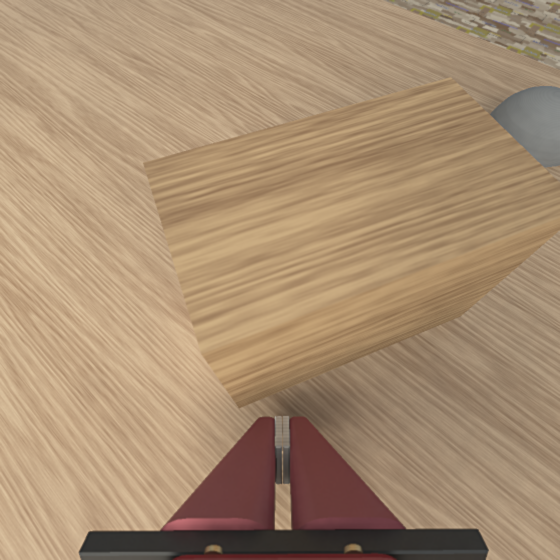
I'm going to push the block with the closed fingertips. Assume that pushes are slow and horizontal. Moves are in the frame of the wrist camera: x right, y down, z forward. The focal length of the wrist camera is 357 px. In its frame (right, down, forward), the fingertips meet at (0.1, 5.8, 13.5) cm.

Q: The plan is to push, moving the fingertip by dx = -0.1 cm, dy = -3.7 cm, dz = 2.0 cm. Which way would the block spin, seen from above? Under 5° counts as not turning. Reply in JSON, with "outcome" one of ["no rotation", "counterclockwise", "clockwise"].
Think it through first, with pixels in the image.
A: The push goes from (282, 433) to (278, 329).
In the image, it goes mostly up.
The center of mass is at (336, 256). Projected to the push's height, it's at (328, 289).
The push's line passes left of the center of mass.
Pushing up, left of the center of mass, turns it clockwise.
Answer: {"outcome": "clockwise"}
